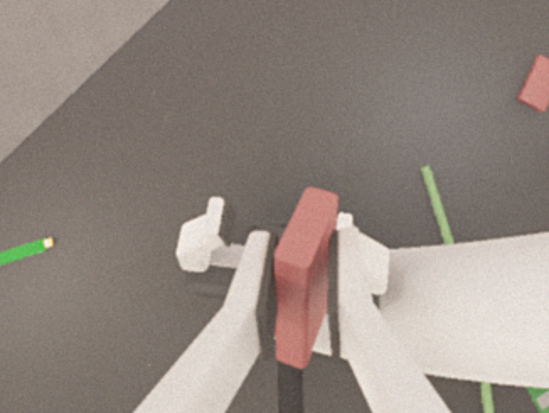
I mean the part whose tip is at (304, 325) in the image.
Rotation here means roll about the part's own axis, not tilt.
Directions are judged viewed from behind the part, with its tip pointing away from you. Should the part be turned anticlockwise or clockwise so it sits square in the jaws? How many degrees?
anticlockwise, 18.4°
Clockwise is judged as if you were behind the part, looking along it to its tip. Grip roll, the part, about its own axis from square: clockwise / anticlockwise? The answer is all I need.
clockwise
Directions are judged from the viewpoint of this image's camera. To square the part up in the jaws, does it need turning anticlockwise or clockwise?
anticlockwise
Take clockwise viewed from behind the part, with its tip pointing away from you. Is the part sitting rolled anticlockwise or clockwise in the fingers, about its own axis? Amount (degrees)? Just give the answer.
clockwise, 18.4°
